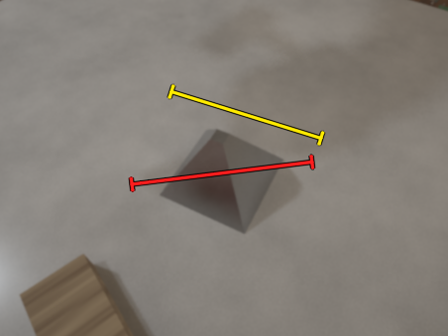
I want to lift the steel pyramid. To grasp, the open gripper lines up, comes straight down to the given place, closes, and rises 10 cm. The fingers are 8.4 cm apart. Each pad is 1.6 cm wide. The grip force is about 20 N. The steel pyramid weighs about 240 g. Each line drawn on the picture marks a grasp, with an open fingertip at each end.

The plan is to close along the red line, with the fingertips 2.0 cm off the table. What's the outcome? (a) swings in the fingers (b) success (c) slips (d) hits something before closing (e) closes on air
c
